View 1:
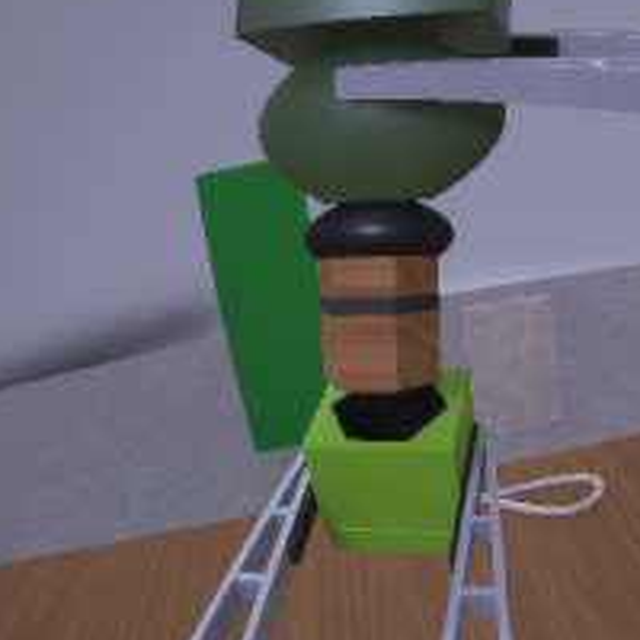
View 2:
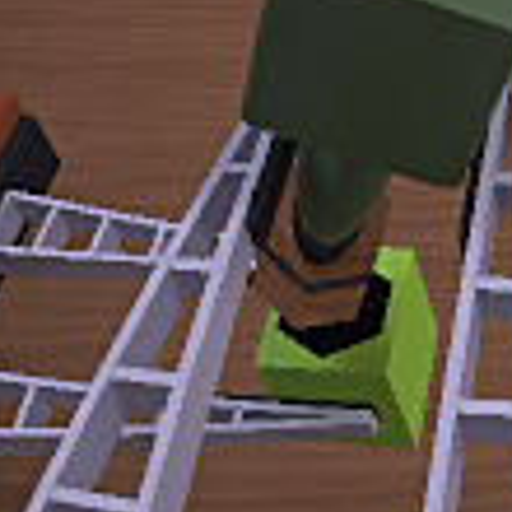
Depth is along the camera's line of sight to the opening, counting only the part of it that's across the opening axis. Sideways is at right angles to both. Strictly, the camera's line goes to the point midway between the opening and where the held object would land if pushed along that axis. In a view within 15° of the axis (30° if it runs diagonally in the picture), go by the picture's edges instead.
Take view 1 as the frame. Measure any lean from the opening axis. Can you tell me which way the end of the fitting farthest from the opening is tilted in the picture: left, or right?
Right

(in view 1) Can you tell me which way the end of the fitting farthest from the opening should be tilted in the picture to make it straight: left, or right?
Left

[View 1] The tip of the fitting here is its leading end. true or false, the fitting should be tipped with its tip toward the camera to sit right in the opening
false

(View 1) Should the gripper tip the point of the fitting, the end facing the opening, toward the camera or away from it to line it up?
Away from it

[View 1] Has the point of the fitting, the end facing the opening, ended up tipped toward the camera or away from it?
Toward the camera

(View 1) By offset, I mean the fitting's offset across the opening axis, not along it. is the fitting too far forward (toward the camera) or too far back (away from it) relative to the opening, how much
too far forward, 3 mm
